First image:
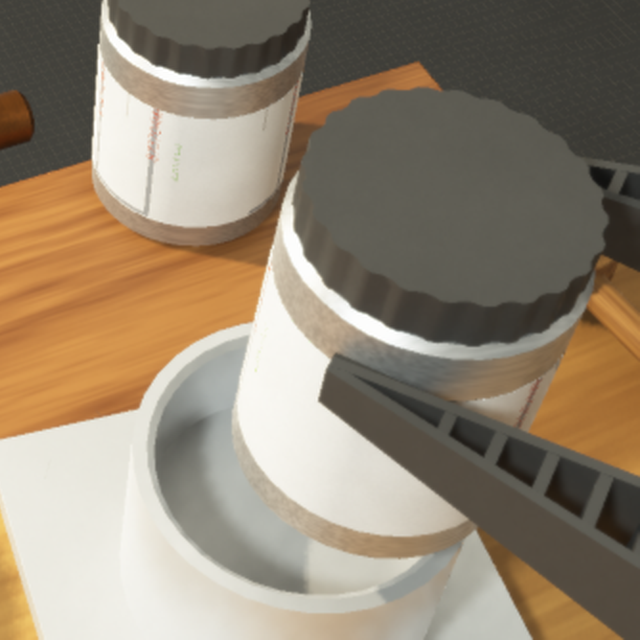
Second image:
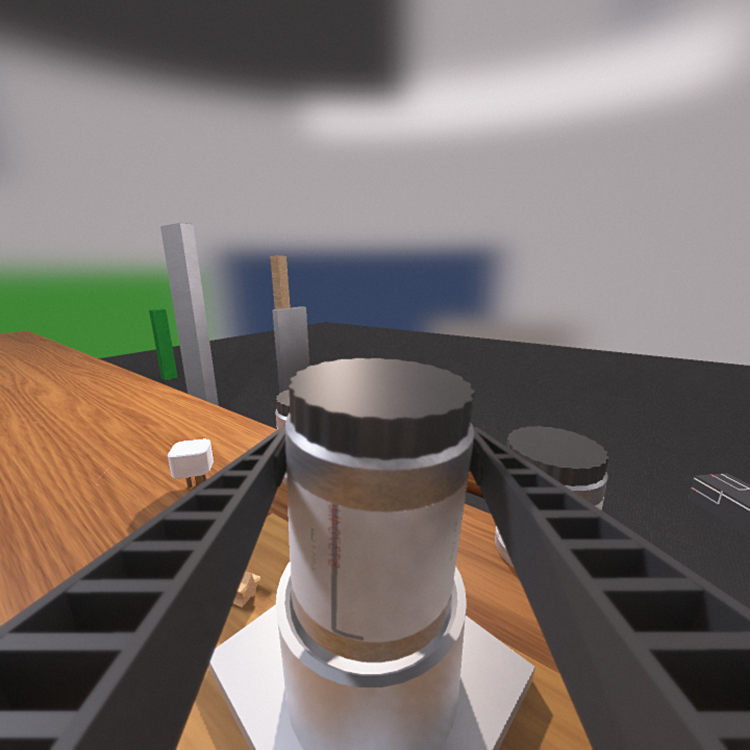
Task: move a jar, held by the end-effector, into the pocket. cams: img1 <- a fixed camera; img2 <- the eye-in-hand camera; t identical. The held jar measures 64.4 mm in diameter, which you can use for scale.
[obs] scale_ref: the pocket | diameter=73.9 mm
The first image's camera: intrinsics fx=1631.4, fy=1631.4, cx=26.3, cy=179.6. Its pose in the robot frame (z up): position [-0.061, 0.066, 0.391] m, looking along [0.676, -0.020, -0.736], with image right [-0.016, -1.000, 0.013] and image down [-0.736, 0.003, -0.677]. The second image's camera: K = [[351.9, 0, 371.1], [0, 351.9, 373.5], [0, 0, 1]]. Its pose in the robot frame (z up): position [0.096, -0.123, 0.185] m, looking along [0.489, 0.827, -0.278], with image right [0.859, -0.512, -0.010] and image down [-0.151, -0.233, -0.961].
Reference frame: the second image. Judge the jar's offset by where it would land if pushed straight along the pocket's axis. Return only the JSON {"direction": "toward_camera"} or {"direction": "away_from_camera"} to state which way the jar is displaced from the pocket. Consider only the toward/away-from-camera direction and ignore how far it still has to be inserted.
{"direction": "toward_camera"}
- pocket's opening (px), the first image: (303, 456)
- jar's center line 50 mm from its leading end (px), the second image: (376, 477)
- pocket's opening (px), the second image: (371, 583)
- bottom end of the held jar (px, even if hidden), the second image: (371, 582)
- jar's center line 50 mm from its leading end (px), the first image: (411, 310)
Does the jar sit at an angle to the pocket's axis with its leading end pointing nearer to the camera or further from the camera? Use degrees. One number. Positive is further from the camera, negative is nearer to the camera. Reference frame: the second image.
1
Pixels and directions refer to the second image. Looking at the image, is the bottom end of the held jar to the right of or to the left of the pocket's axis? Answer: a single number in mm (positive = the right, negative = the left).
0
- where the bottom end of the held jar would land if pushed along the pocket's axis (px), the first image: (354, 479)
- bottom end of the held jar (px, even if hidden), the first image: (364, 445)
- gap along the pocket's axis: 15 mm
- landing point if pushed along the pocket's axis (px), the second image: (371, 610)
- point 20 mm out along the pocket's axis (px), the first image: (315, 410)
